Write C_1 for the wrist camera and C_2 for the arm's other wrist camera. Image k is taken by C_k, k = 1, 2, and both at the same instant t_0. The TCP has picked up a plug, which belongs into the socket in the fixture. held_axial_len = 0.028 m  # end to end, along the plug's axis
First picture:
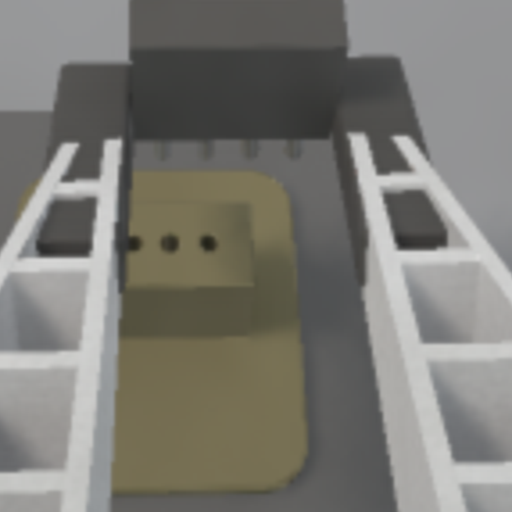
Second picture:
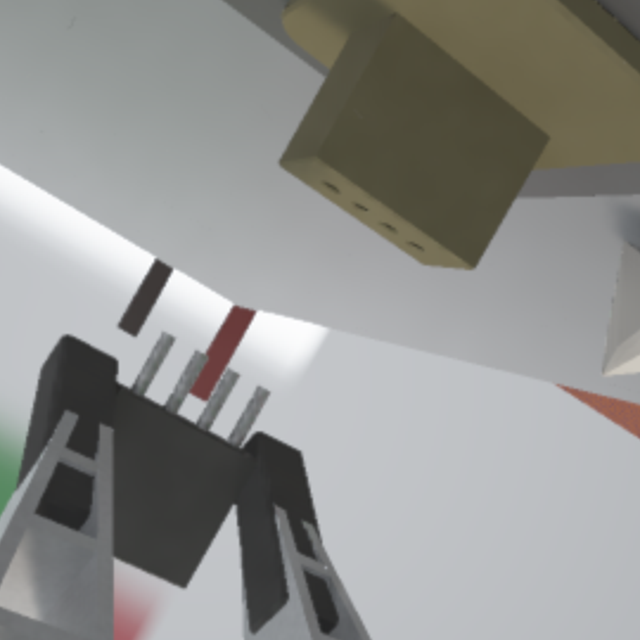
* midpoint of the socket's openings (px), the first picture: [152, 243]
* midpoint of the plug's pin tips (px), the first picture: [228, 152]
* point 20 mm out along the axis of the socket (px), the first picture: [149, 177]
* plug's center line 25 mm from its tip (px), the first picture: [236, 39]
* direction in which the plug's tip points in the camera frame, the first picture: [0.00, 0.59, 0.81]
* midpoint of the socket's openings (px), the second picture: [373, 217]
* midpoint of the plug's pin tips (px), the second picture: [218, 362]
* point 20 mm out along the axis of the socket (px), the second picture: [299, 348]
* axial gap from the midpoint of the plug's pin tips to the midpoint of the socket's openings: 27.0 mm
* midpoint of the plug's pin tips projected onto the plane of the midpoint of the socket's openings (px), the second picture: [321, 180]
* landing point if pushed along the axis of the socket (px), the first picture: [220, 244]
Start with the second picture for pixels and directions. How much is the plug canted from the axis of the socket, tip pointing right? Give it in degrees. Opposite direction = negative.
0
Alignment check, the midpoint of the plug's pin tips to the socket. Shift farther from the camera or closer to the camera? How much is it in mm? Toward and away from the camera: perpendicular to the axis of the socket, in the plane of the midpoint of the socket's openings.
farther, 3.8 mm
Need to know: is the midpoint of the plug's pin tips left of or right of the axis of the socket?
left
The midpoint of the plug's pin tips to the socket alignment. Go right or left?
right
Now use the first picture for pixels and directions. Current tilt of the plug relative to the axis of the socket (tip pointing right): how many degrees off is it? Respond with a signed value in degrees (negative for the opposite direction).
0
